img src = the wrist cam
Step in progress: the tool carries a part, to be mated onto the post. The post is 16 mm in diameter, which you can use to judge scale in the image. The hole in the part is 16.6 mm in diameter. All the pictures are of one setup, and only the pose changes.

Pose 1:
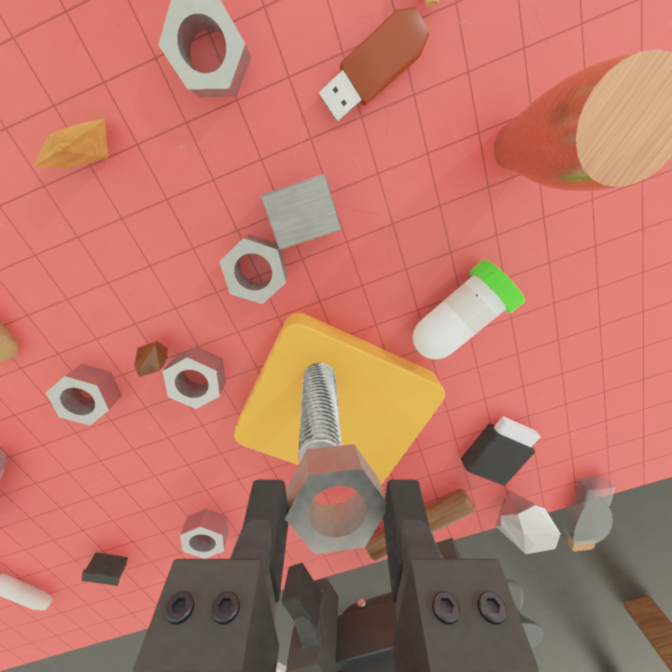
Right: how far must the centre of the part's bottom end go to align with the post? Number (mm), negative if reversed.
-3.9
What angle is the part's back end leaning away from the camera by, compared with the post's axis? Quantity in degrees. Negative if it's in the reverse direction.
-11
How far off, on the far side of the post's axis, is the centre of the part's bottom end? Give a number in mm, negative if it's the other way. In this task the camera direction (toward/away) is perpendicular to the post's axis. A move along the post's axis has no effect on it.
0.2
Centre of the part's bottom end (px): [332, 482]
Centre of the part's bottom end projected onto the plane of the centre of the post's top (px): [331, 457]
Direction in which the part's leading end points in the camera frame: [-0.12, -0.21, 0.97]

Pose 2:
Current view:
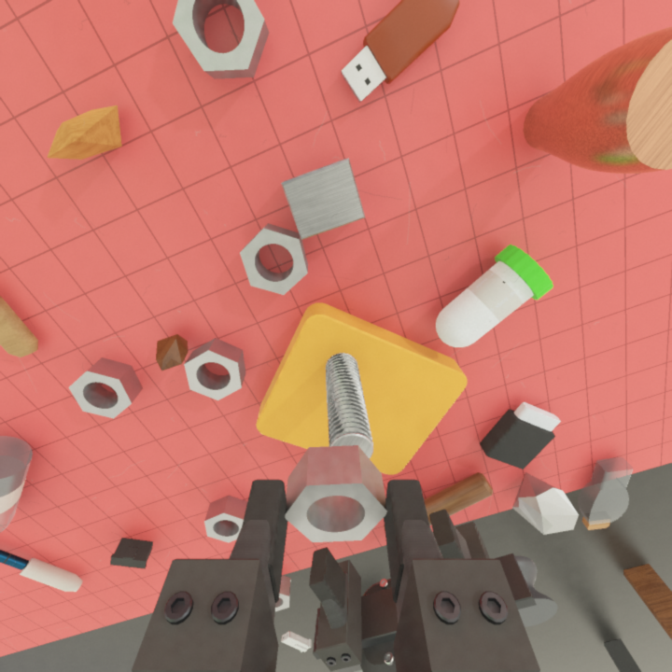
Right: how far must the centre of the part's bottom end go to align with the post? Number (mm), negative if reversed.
6.3
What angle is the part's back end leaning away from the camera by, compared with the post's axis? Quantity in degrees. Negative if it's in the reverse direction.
2
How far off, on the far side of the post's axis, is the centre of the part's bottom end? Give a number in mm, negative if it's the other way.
-1.7
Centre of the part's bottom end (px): [334, 474]
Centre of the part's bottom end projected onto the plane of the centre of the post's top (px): [333, 449]
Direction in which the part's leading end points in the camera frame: [-0.03, -0.48, 0.87]

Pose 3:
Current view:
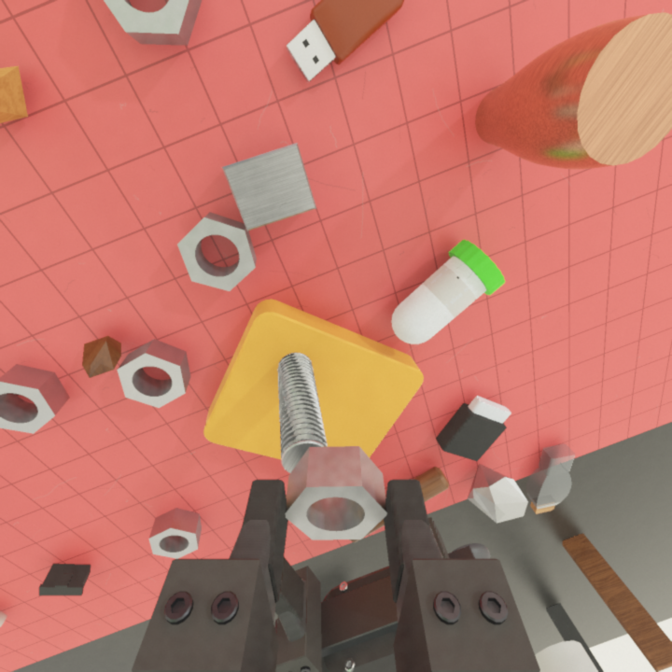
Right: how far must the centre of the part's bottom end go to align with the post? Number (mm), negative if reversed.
-8.8
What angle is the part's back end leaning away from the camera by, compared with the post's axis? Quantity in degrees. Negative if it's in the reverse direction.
3
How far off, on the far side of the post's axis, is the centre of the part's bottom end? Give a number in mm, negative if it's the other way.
3.0
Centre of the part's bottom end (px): [335, 473]
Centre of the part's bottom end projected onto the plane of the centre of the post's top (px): [333, 461]
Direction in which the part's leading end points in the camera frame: [0.00, -0.52, 0.85]

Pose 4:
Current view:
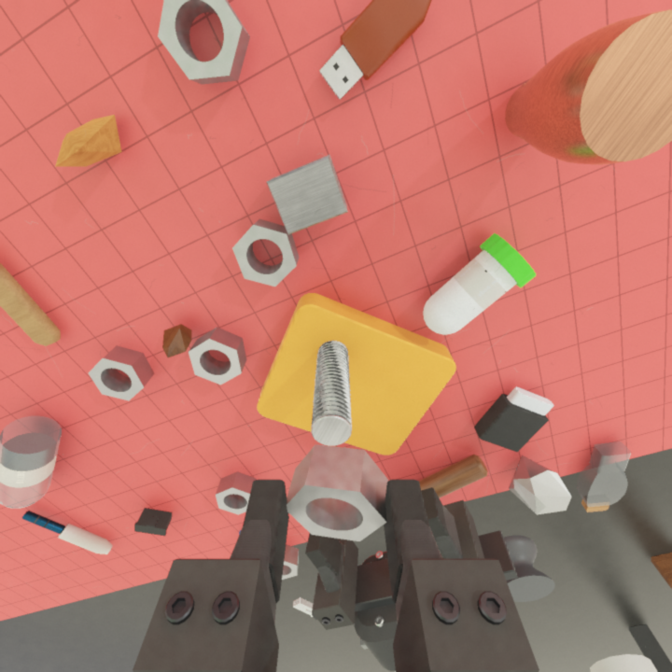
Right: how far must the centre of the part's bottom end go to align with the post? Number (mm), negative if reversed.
-3.4
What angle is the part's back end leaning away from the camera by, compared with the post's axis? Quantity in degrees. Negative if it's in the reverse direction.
5
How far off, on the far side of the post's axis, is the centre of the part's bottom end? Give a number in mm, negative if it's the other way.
-4.7
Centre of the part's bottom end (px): [340, 473]
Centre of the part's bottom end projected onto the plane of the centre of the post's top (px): [340, 422]
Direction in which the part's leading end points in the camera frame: [0.16, -0.55, 0.82]

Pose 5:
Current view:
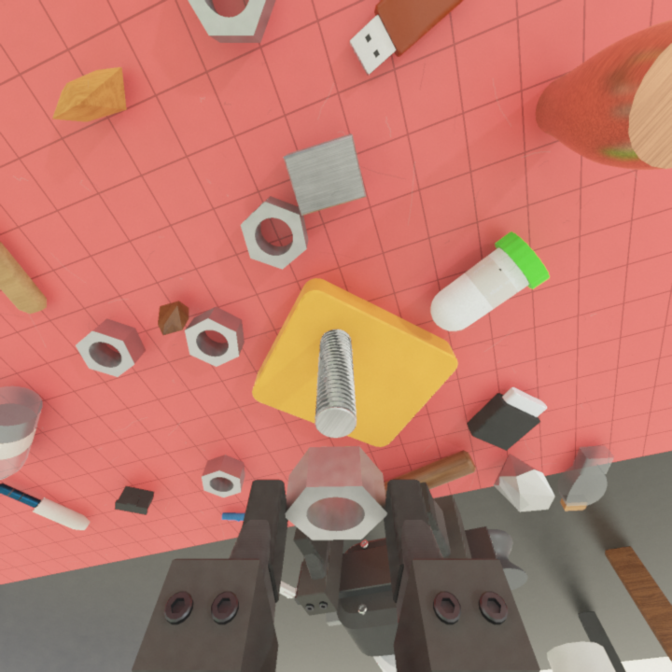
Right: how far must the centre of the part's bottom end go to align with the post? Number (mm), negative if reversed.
0.0
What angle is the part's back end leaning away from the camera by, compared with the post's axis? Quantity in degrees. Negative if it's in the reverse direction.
0
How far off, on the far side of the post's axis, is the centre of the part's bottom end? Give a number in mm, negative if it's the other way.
0.0
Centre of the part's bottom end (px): [335, 473]
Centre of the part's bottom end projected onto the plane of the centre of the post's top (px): [335, 423]
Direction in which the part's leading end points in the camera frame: [0.00, -0.52, 0.85]

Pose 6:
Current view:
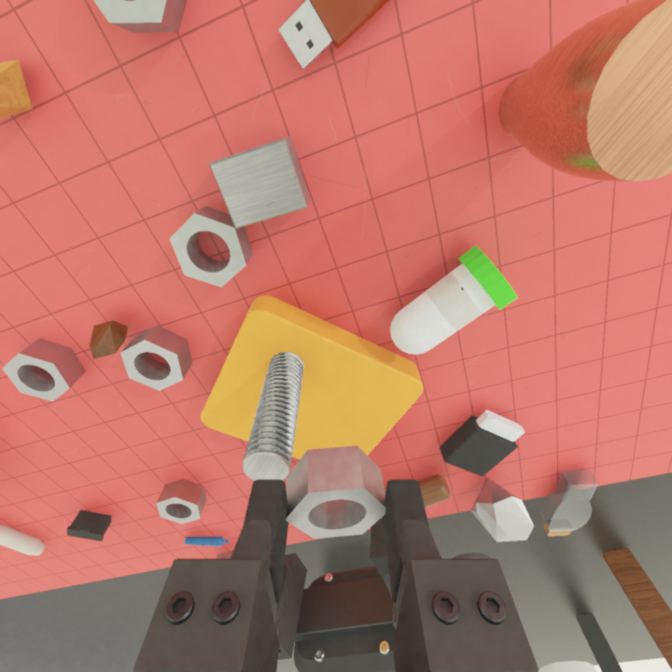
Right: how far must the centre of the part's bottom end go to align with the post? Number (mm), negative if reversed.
-21.5
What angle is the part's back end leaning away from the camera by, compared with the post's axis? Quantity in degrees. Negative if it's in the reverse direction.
4
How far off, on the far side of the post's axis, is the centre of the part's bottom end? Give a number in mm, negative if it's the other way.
-3.8
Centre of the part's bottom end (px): [333, 472]
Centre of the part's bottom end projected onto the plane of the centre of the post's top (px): [333, 467]
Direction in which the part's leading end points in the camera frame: [-0.08, -0.59, 0.81]

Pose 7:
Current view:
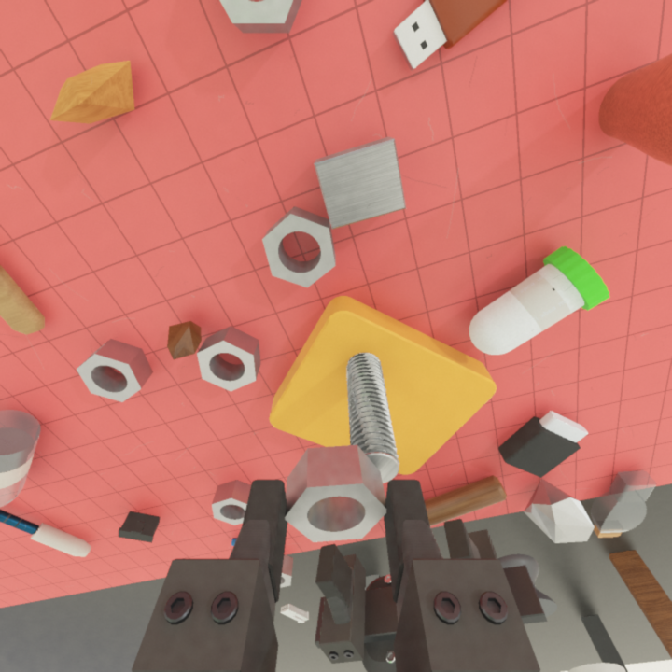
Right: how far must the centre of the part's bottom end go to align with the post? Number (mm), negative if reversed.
13.3
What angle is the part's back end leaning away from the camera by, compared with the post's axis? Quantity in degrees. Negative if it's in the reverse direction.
-1
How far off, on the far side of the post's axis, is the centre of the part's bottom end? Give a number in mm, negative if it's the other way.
-1.0
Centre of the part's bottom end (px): [333, 474]
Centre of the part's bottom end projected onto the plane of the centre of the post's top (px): [333, 469]
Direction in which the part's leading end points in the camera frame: [-0.06, -0.50, 0.86]

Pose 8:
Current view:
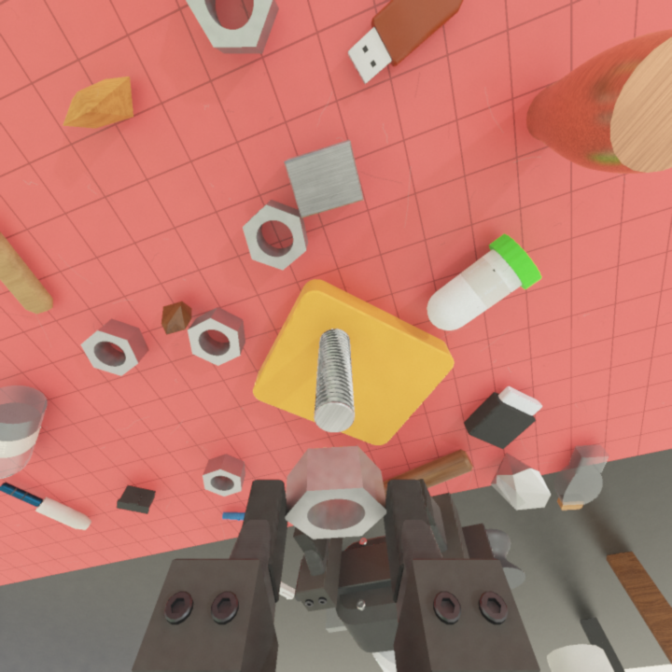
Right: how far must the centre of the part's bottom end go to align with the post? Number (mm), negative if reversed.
0.0
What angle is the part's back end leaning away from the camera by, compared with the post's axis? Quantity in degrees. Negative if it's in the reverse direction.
4
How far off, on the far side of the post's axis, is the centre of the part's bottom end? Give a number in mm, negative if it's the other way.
-1.6
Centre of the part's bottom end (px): [334, 472]
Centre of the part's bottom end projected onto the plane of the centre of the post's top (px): [334, 415]
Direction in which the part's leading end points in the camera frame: [-0.05, -0.57, 0.82]
